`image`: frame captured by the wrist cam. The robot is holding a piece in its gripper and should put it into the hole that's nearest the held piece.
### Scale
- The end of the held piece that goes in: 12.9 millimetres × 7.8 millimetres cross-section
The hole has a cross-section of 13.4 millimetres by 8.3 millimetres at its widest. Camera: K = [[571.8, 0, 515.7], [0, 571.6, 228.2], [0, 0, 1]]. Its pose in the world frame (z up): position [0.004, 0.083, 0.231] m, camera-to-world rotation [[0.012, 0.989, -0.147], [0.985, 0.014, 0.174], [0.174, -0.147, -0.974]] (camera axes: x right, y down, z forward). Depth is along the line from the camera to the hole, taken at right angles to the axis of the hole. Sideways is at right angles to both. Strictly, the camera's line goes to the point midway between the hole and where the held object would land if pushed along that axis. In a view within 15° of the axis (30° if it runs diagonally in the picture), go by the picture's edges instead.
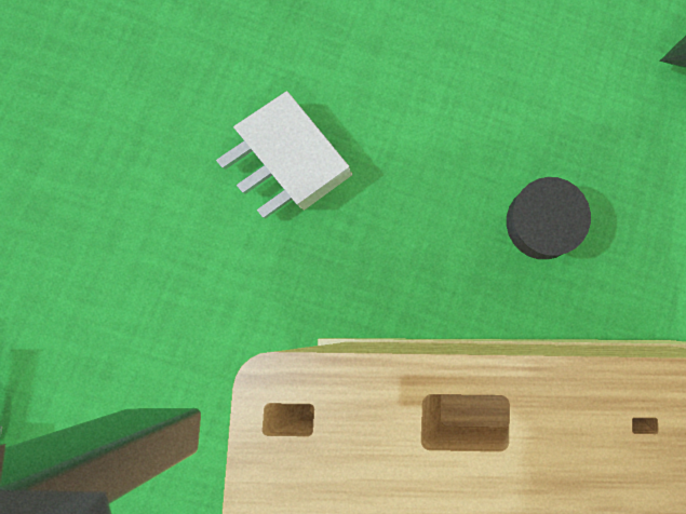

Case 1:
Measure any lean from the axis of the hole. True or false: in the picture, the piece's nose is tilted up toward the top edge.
True
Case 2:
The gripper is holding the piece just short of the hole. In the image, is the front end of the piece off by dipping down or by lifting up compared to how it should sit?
up
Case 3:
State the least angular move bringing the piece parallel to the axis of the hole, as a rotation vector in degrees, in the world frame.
[10, -1, 0]
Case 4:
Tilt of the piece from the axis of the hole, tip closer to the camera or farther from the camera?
Farther
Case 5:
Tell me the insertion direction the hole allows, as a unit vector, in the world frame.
[0.00, 0.20, -0.98]
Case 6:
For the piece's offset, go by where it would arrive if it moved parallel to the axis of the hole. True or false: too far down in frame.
False
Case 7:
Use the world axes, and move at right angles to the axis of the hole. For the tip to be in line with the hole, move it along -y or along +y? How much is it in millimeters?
+y, 1 mm
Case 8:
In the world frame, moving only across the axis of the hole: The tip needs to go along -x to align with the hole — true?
No
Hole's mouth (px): (288, 419)
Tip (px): (159, 431)
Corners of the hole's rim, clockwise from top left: (264, 402), (315, 403), (312, 436), (261, 435)
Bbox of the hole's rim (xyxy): [261, 402, 315, 436]
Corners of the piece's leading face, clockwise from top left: (121, 408), (201, 407), (197, 454), (115, 456)
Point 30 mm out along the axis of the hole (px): (228, 445)
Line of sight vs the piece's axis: 24.6°
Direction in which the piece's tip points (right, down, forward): [-0.14, 0.14, 0.98]
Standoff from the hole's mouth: 52 mm
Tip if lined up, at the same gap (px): (160, 474)
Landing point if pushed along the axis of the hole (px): (286, 392)
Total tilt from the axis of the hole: 9.5°
